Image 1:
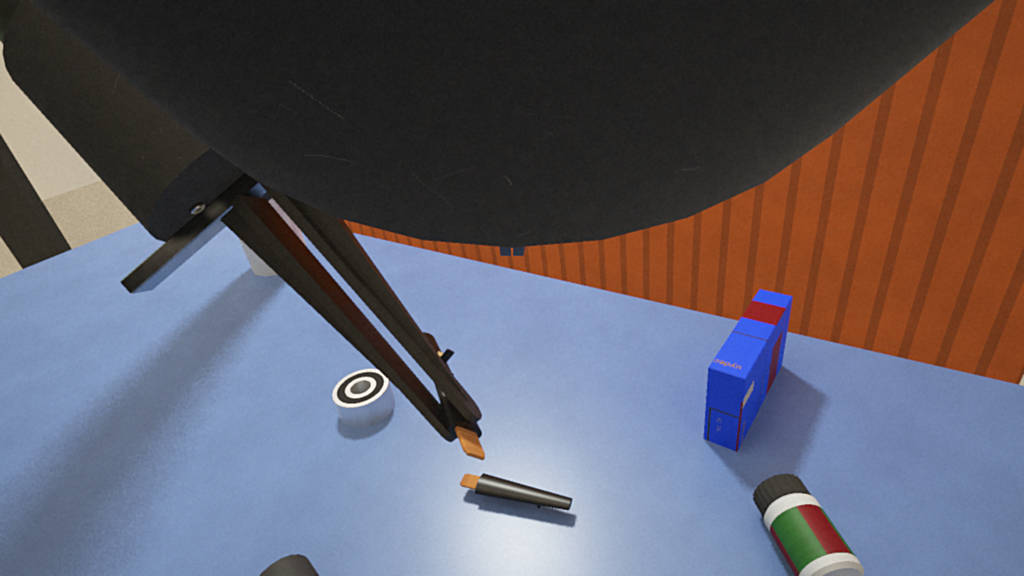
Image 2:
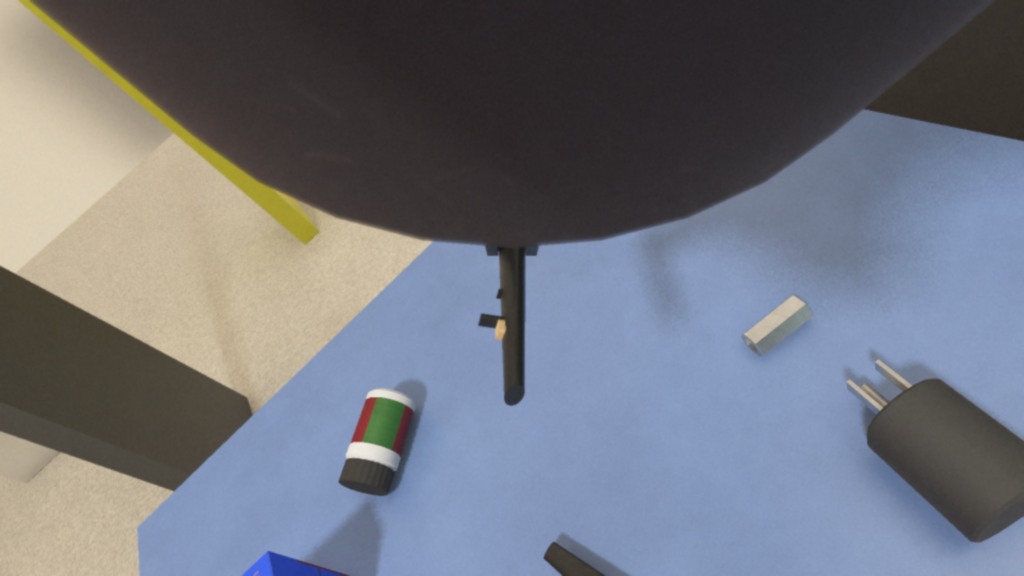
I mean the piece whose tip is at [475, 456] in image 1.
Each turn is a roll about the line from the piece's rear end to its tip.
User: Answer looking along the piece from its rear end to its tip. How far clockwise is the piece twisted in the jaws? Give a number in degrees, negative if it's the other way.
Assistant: 13.2
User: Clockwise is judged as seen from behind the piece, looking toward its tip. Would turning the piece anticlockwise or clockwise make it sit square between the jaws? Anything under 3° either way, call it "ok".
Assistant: Anticlockwise
